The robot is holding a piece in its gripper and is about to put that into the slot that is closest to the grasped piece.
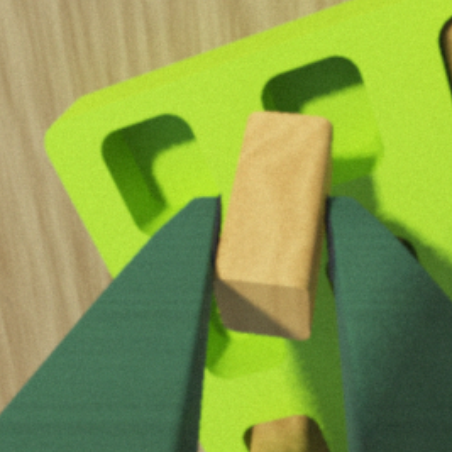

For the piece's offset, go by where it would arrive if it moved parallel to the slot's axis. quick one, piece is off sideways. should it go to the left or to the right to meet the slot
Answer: to the right
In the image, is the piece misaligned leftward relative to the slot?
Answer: Yes
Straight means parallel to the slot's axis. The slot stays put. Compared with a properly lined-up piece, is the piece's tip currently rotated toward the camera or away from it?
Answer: The tip is rotated 32° toward the camera.
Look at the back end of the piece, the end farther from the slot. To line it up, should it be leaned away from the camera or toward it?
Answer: Toward it
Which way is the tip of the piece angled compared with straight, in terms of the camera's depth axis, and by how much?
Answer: Toward the camera, 32°
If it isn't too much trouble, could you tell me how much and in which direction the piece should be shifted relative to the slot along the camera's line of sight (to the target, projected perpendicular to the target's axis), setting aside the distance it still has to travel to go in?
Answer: 1.0 mm toward the camera
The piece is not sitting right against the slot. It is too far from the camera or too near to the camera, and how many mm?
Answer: Too far from the camera, by 1.0 mm.
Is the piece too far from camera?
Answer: Yes
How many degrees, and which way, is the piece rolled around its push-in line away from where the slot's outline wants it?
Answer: 20° clockwise.
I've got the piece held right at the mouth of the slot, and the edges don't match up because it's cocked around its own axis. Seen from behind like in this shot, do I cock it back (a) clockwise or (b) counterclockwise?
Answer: b
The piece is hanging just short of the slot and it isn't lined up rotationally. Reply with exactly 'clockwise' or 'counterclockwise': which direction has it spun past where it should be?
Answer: clockwise
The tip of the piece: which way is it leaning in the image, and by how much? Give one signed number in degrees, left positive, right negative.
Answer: -6°
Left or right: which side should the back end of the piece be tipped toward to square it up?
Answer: Right
